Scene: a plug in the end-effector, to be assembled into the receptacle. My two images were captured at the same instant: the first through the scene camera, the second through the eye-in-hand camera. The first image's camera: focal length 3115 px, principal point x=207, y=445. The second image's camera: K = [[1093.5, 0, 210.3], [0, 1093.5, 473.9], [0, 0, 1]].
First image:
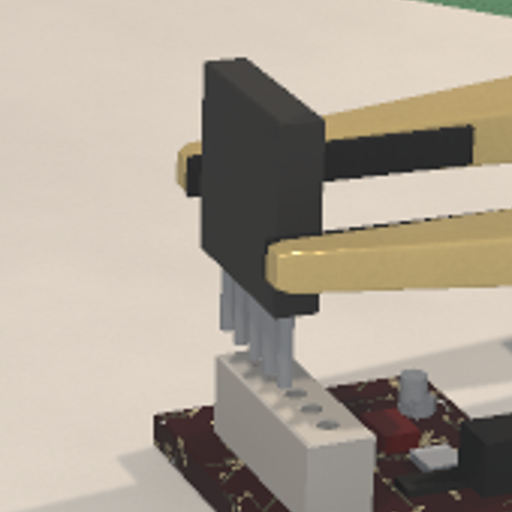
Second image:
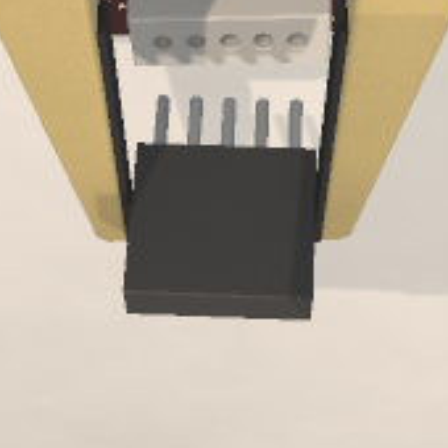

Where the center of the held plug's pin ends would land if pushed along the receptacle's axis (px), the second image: x=230, y=70
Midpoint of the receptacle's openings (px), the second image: x=229, y=42
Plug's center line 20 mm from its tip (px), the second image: x=223, y=209
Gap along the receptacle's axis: 6.0 mm
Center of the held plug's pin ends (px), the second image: x=229, y=101
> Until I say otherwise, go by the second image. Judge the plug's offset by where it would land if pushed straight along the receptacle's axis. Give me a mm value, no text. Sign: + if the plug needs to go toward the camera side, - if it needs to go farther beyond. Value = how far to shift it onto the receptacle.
5.8
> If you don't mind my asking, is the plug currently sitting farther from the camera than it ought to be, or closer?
farther
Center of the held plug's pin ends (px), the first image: x=255, y=357
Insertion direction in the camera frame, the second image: [0.03, -0.92, 0.38]
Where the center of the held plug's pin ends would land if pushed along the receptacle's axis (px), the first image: x=253, y=398
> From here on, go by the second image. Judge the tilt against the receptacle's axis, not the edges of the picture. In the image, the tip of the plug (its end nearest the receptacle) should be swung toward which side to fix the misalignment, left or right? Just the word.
left
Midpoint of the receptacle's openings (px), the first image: x=294, y=392
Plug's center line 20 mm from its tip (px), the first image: x=259, y=212
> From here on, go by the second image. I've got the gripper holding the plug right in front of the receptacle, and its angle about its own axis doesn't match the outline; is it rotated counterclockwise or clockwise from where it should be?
It's rotated 2° clockwise from where it should be.
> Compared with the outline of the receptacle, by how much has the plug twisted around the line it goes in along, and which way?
Clockwise, 2°.
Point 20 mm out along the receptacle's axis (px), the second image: x=227, y=150
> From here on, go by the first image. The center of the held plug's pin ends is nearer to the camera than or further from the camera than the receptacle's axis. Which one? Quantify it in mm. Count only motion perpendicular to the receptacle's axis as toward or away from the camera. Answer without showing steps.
Nearer, 2.4 mm
